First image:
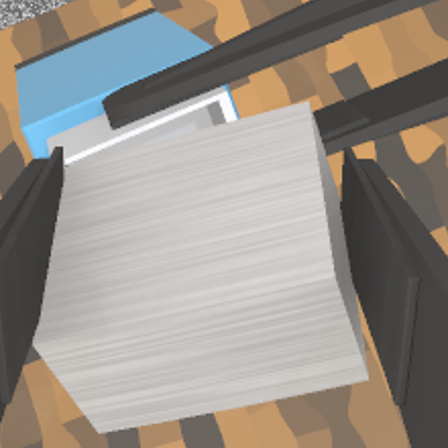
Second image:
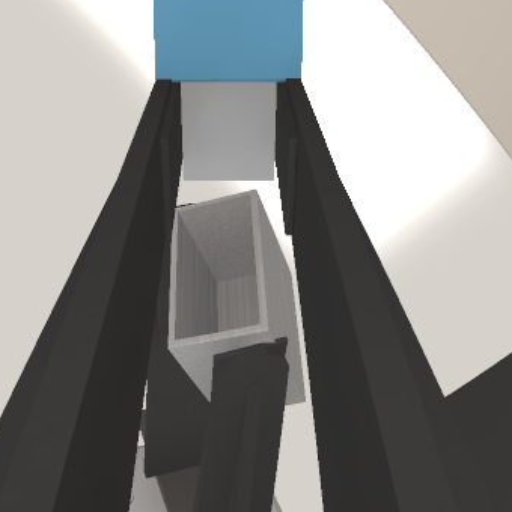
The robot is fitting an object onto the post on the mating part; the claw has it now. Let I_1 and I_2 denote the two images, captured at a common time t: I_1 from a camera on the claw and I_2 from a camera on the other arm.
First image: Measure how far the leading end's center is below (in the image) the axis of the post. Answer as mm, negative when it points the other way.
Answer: -4.0
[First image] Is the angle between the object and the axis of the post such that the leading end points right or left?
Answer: Right
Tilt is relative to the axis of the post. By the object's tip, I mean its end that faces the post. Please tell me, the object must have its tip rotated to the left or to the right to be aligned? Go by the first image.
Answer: To the left.
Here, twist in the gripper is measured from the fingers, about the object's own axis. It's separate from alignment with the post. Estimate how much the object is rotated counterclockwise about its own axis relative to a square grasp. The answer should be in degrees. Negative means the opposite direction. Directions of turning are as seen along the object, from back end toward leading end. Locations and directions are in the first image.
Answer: 19
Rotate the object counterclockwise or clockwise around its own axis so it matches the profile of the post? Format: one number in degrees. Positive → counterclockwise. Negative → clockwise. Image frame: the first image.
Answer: -1
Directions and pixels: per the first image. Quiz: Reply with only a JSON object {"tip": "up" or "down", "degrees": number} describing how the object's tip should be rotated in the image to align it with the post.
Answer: {"tip": "down", "degrees": 23}
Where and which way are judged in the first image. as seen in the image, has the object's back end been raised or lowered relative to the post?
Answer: it's been lowered.
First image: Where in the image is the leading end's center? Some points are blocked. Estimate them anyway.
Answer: (204, 184)
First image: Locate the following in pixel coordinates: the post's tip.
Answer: (155, 167)
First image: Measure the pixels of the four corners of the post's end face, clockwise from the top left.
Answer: (51, 165), (226, 90), (256, 170), (86, 243)
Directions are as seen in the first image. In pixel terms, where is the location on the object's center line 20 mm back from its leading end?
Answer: (204, 287)
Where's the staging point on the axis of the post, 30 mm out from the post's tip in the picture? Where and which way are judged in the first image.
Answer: (192, 227)
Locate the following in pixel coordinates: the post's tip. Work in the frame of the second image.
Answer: (228, 144)
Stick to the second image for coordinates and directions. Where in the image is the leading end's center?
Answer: (215, 262)
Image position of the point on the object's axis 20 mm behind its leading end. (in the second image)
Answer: (243, 315)
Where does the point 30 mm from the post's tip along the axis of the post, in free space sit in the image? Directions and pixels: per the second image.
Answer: (228, 277)
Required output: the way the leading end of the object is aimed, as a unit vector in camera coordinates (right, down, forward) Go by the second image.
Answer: [-0.32, -0.75, -0.57]
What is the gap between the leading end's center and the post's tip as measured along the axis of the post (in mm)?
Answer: 23.6
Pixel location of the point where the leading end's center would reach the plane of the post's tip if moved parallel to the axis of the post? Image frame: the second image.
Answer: (214, 153)
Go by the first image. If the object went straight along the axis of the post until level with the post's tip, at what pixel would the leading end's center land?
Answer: (174, 143)
